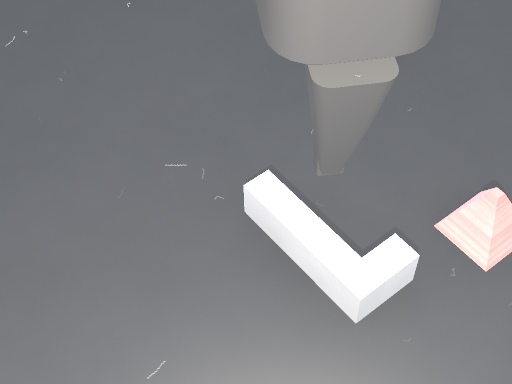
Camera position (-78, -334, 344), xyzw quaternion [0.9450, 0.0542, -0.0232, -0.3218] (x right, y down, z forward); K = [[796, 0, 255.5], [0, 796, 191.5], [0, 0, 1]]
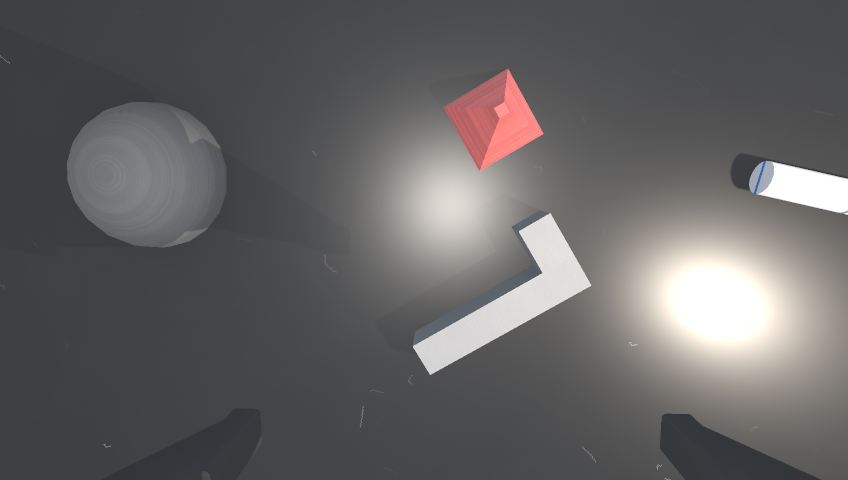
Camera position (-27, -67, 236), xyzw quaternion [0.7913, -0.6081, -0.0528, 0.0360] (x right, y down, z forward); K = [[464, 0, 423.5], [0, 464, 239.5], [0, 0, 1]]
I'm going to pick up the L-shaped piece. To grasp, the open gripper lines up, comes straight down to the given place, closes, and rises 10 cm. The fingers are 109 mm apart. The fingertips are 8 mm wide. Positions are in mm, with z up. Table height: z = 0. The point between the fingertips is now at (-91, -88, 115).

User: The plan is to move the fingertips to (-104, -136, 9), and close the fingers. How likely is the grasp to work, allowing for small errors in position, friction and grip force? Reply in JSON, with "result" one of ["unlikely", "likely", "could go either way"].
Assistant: {"result": "unlikely"}

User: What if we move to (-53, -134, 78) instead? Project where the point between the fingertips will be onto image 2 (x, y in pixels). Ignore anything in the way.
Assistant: (612, 307)

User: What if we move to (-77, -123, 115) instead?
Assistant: (598, 414)

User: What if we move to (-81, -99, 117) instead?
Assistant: (505, 410)

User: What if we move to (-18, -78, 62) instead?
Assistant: (480, 166)

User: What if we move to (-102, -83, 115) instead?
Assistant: (428, 460)

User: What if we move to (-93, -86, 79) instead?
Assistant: (445, 377)

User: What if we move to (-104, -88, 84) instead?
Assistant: (444, 415)
